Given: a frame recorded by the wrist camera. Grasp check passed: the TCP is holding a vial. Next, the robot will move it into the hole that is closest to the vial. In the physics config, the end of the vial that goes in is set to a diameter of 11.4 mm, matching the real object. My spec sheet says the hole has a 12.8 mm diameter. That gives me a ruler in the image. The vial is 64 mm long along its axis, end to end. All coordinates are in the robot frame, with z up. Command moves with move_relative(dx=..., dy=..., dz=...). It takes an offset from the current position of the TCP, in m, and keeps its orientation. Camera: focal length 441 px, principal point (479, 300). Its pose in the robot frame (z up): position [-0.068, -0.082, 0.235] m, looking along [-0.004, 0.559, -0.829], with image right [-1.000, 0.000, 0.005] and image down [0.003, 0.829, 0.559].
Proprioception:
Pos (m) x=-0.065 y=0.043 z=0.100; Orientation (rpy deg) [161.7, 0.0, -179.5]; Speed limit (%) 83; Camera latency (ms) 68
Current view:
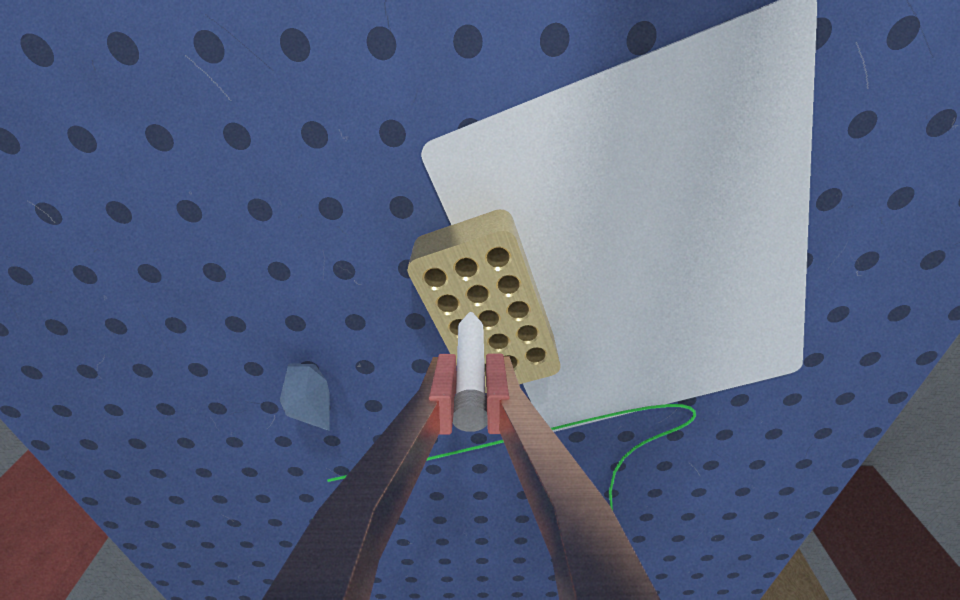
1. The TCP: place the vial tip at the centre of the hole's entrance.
move_relative(dx=0.003, dy=0.000, dz=-0.045)
